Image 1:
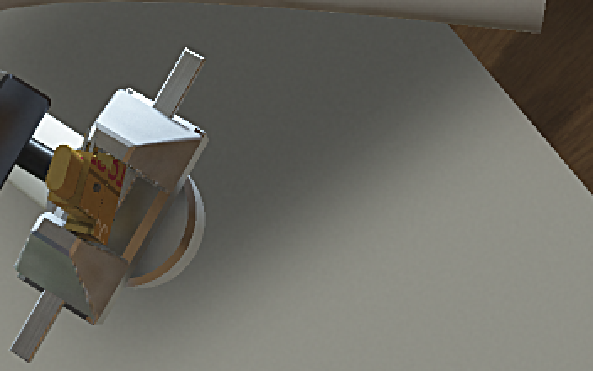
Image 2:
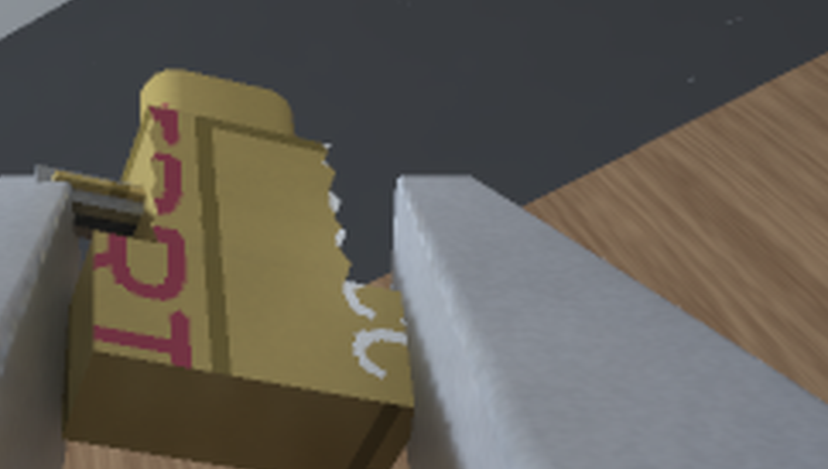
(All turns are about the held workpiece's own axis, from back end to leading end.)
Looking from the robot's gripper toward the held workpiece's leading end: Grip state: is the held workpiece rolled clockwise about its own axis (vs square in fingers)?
yes
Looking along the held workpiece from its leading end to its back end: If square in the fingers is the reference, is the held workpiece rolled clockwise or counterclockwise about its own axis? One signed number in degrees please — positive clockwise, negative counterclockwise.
-18
